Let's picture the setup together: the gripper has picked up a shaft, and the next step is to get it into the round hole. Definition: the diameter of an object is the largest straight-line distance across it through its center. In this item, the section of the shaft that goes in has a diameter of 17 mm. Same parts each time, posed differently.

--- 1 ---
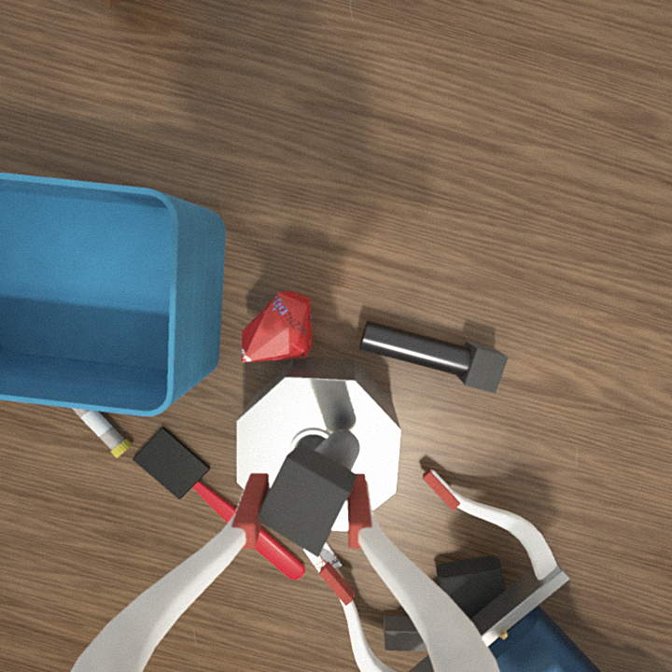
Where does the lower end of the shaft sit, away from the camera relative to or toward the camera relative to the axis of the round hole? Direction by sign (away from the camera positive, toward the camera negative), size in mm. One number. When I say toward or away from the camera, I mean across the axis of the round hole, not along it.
-10

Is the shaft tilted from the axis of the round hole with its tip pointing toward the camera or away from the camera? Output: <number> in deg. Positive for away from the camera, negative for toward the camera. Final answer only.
13

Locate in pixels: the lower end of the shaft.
[343, 447]

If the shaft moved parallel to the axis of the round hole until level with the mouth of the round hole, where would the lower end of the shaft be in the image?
[343, 437]

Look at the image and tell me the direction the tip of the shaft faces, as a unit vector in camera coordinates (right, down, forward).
[0.17, 0.06, 0.98]

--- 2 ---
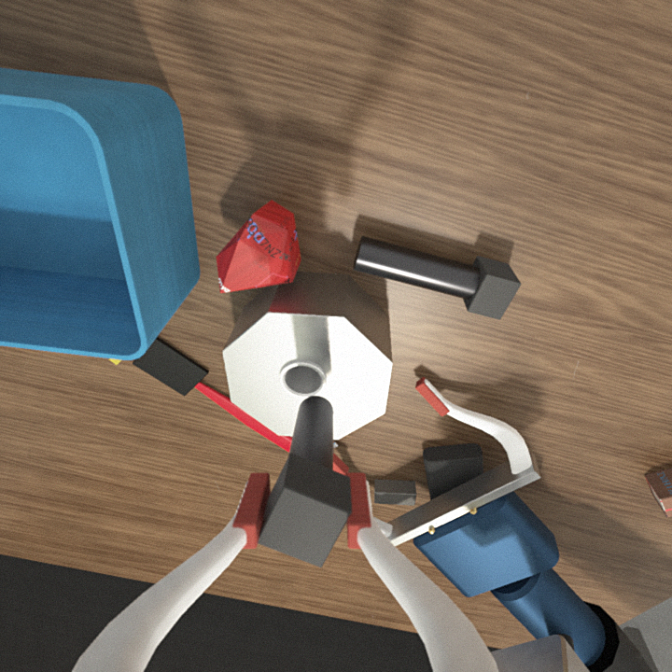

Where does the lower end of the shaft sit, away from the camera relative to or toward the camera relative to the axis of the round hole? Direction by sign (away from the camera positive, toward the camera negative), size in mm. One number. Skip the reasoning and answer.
3

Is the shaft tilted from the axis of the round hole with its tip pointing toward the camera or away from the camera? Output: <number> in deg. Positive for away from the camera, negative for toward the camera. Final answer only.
22

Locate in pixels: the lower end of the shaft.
[316, 412]

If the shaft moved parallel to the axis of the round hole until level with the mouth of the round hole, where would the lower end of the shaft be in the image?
[319, 388]

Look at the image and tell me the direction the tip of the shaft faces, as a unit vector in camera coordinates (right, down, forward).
[0.00, -0.25, 0.97]
